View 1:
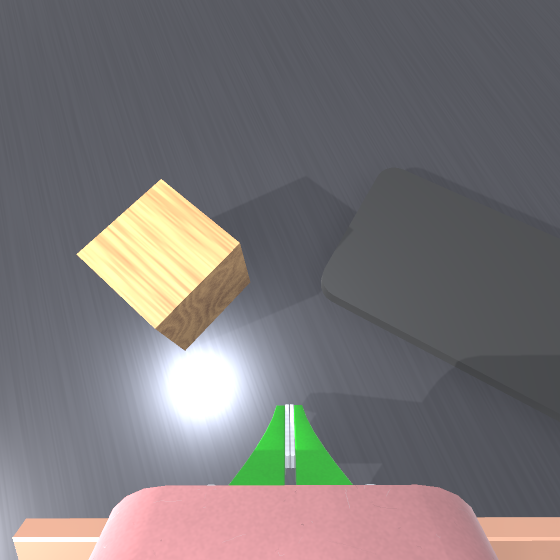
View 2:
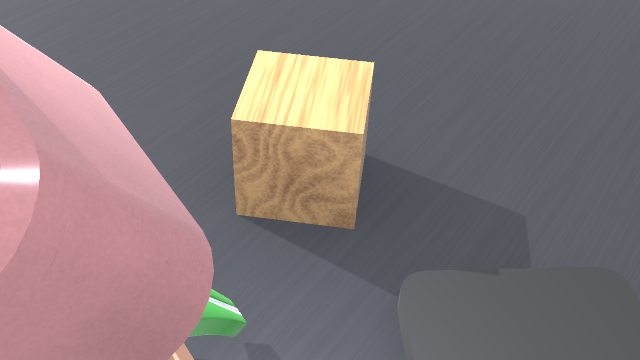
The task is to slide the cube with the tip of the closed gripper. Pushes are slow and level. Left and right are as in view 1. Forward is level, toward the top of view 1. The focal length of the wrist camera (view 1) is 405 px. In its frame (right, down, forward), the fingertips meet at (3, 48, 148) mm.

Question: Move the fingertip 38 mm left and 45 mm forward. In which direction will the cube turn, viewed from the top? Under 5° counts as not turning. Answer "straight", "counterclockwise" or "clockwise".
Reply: straight

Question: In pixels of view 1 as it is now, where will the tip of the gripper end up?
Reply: (195, 294)

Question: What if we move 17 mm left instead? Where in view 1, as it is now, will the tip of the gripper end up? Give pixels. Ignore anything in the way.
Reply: (243, 410)

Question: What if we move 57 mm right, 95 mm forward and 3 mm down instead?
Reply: (414, 188)

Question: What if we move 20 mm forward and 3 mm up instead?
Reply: (289, 353)
